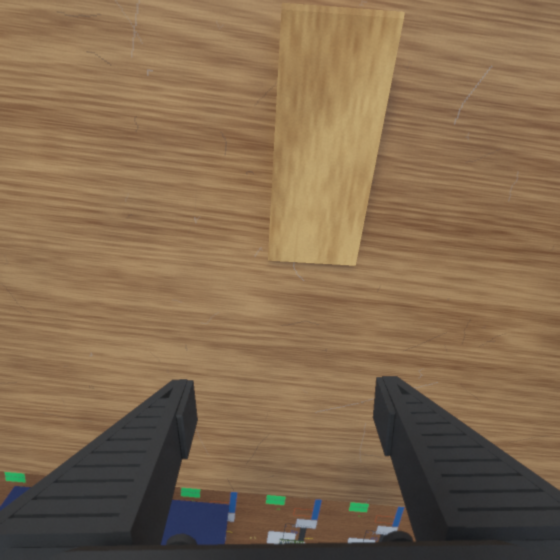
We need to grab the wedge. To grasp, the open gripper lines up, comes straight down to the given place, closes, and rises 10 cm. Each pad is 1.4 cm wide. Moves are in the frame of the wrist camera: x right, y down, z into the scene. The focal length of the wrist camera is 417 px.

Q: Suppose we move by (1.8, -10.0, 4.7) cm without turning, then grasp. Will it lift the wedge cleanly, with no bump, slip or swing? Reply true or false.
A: true

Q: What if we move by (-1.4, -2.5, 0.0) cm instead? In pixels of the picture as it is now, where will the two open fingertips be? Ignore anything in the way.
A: (147, 311) and (325, 309)

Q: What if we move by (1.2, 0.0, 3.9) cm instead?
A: (249, 370) and (383, 368)
